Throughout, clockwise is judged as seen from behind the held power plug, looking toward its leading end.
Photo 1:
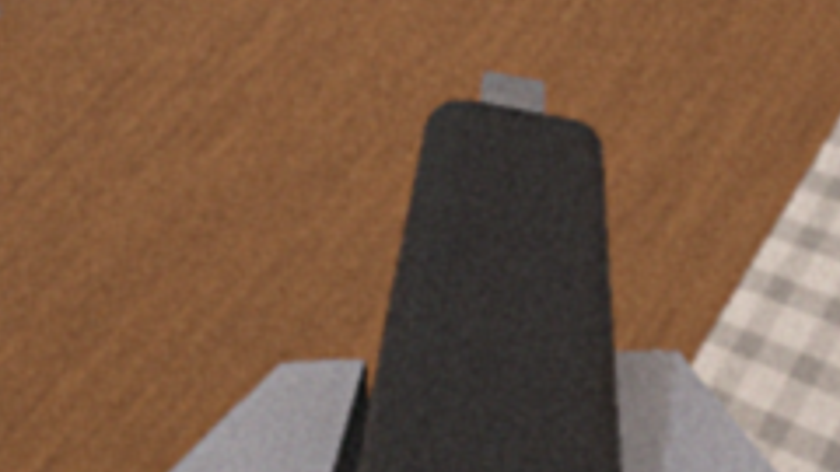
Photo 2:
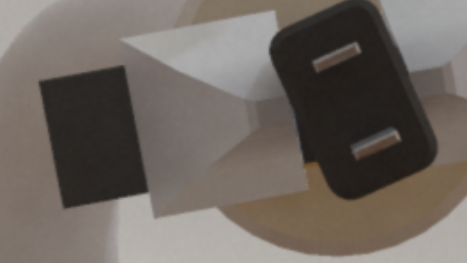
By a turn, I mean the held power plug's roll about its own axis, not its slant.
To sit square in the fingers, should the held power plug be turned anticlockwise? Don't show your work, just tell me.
Yes
